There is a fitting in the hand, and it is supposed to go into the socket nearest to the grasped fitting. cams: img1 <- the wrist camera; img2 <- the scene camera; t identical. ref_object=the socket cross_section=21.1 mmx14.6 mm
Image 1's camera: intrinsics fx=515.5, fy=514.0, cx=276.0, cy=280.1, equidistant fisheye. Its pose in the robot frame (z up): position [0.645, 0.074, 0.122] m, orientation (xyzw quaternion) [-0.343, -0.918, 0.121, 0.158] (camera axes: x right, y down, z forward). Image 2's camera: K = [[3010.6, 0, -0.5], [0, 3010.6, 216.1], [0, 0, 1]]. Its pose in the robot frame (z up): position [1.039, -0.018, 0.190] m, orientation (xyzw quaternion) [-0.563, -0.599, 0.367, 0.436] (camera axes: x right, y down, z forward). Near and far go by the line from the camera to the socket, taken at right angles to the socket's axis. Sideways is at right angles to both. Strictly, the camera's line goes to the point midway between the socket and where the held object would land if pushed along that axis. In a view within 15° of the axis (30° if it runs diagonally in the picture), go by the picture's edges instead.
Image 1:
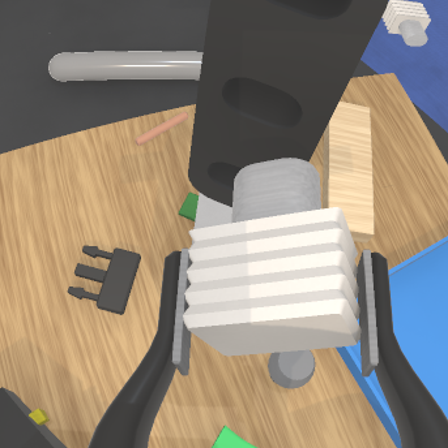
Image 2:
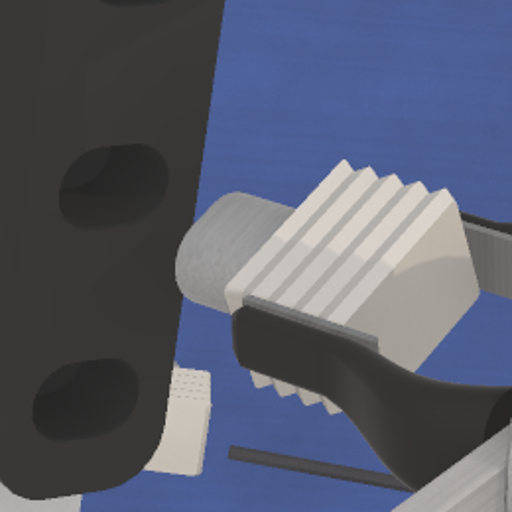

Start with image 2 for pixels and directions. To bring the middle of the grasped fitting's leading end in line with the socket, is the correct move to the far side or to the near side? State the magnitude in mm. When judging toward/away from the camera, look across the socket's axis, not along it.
near side, 11.4 mm
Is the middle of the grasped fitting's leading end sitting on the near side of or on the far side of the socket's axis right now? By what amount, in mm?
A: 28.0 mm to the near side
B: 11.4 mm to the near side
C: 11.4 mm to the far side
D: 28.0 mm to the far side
C
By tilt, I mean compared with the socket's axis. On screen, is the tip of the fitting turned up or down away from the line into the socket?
down
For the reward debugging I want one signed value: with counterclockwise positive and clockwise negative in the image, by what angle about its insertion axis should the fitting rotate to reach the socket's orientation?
-30°
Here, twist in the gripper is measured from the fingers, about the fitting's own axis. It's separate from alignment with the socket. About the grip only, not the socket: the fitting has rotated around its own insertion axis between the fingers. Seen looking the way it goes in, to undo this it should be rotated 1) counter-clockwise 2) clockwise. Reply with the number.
2
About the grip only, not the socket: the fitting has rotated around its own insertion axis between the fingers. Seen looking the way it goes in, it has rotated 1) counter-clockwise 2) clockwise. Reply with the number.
1
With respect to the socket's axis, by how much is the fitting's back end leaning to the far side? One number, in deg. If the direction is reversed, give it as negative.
12
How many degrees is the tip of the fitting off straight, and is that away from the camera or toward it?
12°, toward the camera
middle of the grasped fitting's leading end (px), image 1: (276,177)
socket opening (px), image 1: (261,103)
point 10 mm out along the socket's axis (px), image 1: (247,132)
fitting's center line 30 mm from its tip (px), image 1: (275,293)
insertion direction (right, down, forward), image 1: [0.31, -0.87, 0.38]
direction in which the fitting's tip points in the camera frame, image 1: [0.01, -0.91, 0.41]
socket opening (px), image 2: (114,187)
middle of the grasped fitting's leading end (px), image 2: (213,245)
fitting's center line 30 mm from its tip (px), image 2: (362,293)
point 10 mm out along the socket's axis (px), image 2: (146,209)
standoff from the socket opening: 15.4 mm
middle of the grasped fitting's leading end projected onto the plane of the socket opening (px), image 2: (162,211)
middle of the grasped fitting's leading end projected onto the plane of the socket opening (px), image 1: (295,130)
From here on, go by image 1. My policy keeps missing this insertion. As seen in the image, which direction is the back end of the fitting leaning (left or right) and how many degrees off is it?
Right, 17 degrees
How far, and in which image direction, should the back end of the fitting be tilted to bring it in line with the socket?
17° to the left
